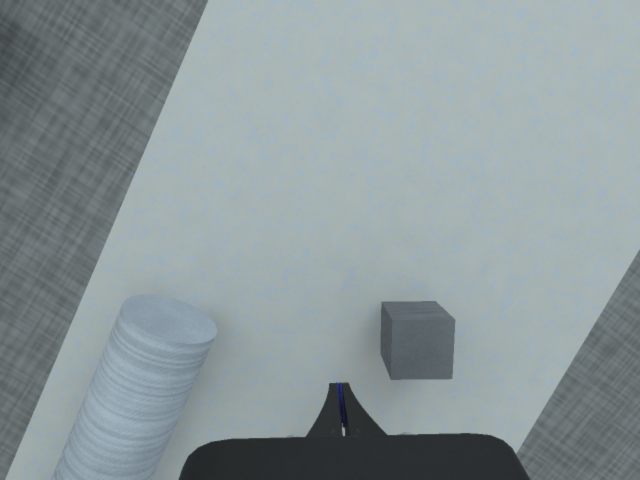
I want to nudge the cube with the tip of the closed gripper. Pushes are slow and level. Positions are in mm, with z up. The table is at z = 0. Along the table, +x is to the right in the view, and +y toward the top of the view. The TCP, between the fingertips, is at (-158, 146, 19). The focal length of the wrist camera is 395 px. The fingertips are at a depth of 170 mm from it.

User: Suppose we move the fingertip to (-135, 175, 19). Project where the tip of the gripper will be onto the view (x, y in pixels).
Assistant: (393, 319)

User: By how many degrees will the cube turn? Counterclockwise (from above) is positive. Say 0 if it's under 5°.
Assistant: -23
